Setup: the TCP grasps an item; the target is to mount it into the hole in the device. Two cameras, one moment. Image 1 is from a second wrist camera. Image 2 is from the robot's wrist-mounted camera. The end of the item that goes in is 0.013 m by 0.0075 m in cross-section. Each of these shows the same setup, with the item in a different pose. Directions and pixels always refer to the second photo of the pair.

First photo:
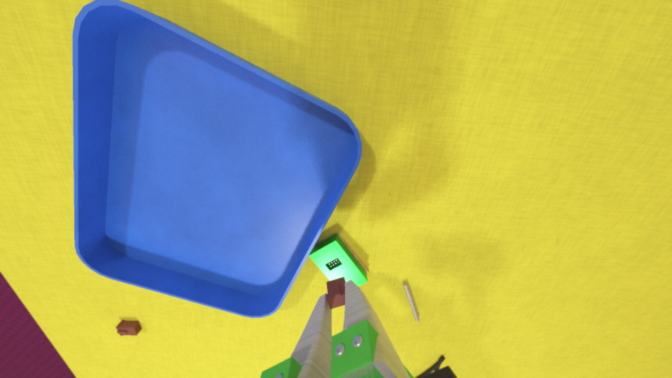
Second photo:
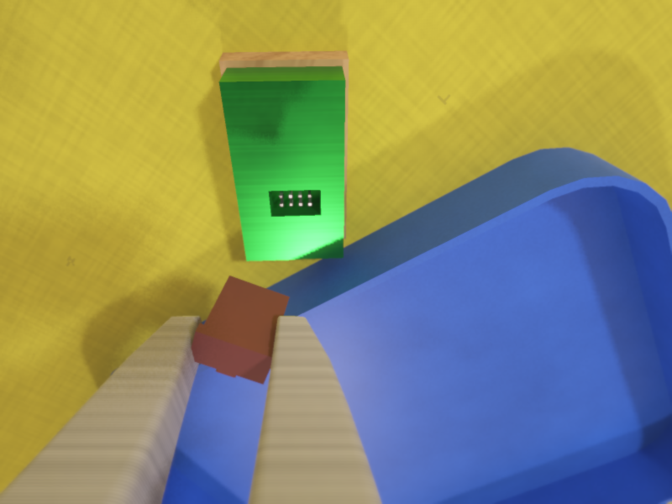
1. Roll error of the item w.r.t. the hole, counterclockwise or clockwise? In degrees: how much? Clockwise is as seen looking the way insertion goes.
Clockwise, 20 degrees
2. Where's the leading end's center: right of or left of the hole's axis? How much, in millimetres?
Left, 7.1 mm
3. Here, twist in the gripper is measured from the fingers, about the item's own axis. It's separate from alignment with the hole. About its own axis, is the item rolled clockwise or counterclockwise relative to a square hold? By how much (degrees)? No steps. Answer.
Clockwise, 20 degrees
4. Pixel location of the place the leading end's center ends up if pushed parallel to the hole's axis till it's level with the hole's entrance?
(266, 219)
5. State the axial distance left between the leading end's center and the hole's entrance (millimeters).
30.5 mm

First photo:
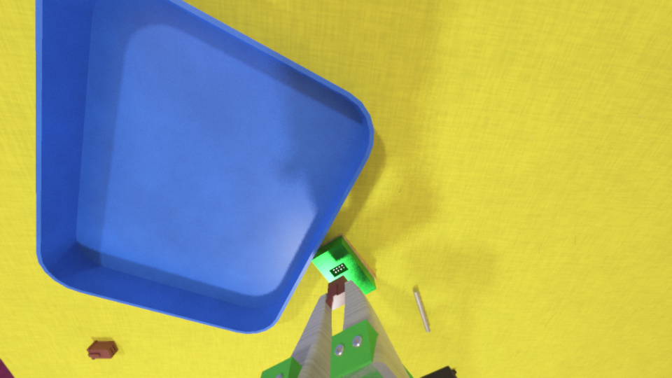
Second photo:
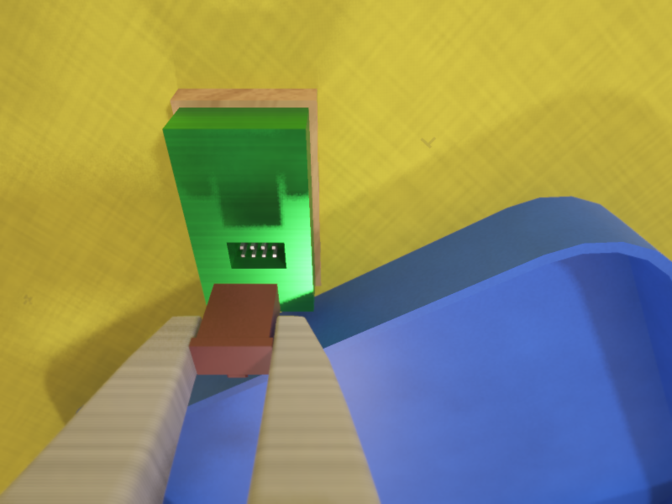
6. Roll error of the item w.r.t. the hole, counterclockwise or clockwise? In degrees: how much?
0 degrees
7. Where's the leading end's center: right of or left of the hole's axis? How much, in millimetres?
0.0 mm
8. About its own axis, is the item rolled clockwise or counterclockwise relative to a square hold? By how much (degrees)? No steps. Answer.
0 degrees
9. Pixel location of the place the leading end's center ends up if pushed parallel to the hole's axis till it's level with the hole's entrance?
(257, 255)
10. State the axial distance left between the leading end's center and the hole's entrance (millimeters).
13.6 mm

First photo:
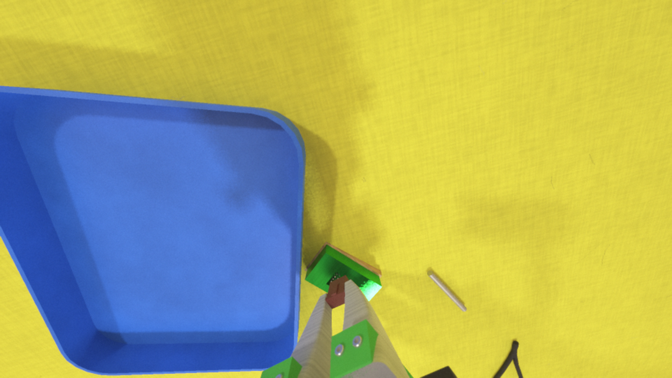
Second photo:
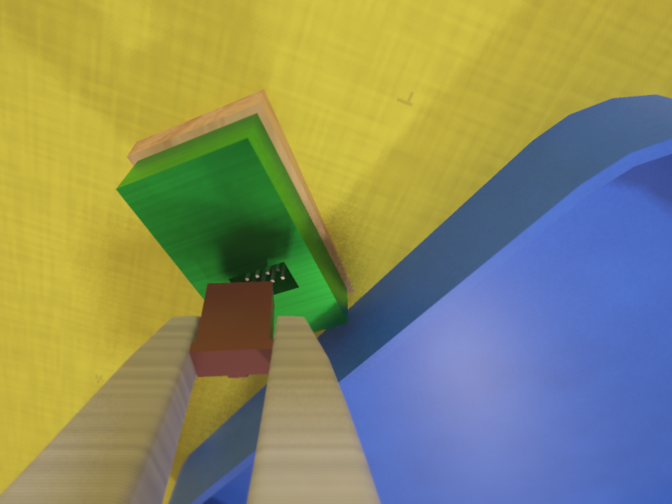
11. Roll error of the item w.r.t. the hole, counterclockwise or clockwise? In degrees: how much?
Clockwise, 23 degrees
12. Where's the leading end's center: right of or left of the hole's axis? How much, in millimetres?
Left, 4.1 mm
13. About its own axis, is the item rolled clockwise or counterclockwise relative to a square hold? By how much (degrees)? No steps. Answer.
Clockwise, 2 degrees
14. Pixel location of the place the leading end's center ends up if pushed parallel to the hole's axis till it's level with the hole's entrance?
(245, 280)
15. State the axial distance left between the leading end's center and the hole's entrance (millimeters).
4.1 mm

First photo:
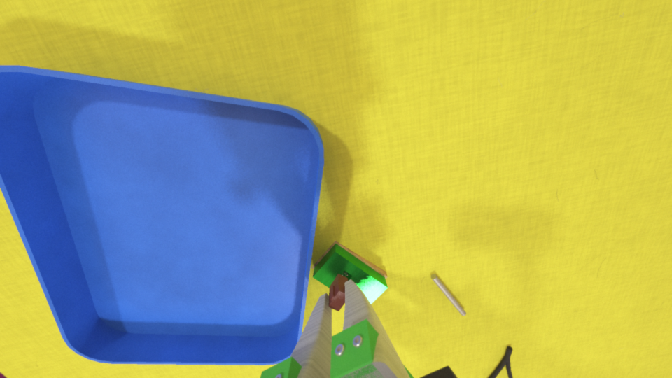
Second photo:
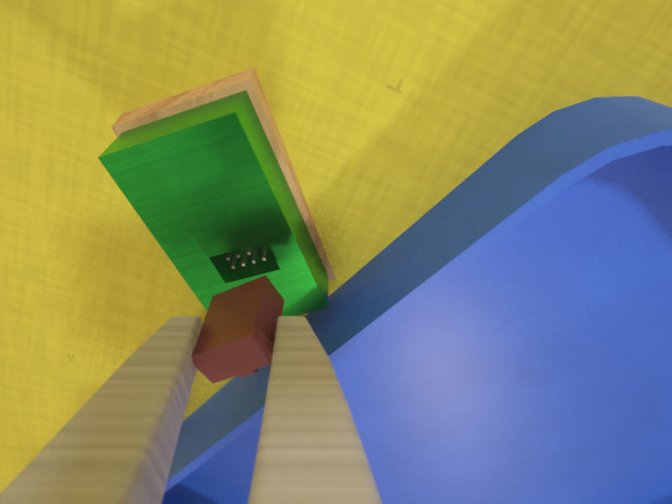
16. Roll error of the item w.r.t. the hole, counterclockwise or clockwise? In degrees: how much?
Counterclockwise, 9 degrees
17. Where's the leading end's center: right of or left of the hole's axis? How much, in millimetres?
Right, 2.4 mm
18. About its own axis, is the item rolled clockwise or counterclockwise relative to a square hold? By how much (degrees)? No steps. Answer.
Counterclockwise, 26 degrees
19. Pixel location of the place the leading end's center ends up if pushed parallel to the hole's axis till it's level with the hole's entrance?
(253, 277)
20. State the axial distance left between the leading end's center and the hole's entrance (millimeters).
6.3 mm

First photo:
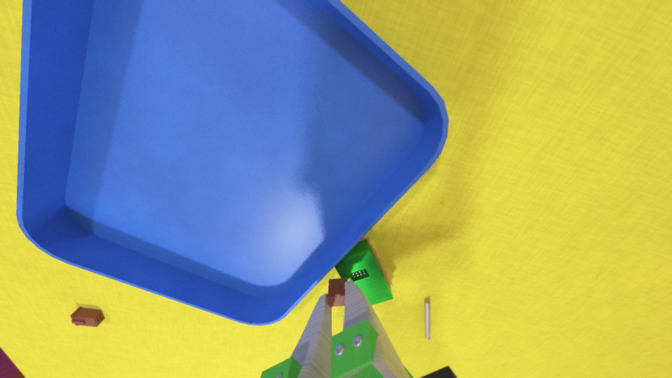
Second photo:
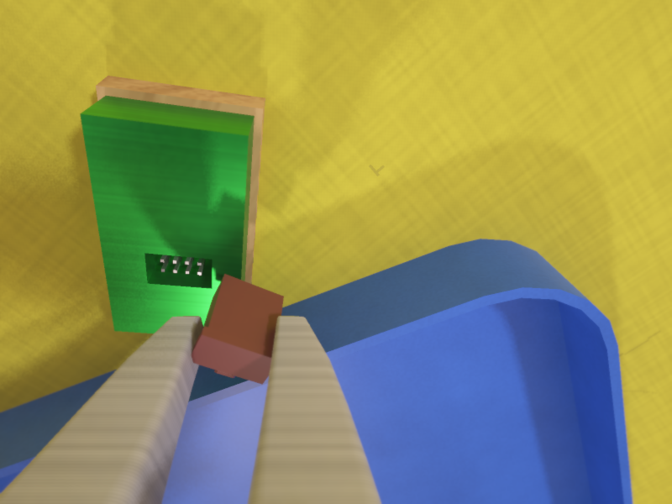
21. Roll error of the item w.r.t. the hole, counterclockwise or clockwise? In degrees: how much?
Clockwise, 19 degrees
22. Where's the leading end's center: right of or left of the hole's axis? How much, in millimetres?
Right, 14.8 mm
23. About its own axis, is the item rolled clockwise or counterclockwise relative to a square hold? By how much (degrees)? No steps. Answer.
Clockwise, 28 degrees
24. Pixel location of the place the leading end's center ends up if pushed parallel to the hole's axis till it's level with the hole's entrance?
(249, 286)
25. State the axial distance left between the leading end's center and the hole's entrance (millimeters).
3.1 mm
